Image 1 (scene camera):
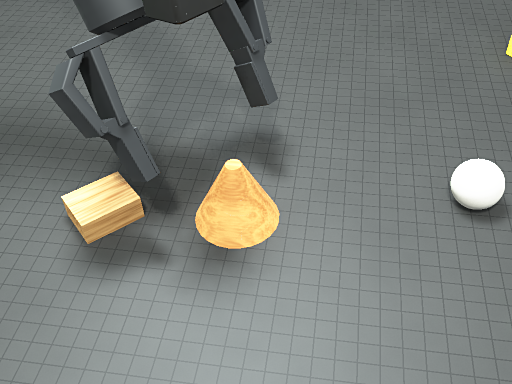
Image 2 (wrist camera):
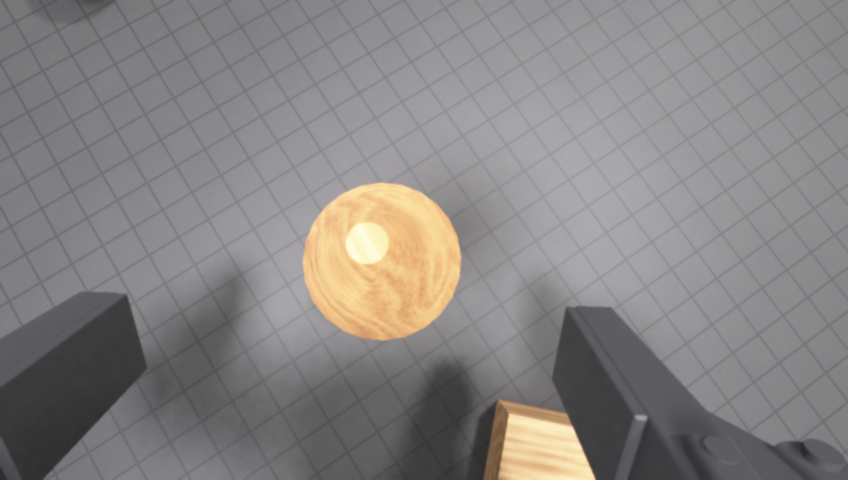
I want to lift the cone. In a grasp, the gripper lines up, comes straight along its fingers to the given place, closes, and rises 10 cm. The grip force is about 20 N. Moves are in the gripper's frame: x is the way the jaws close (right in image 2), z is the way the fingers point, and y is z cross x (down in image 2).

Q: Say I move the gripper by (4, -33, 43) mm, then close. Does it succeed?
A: No.
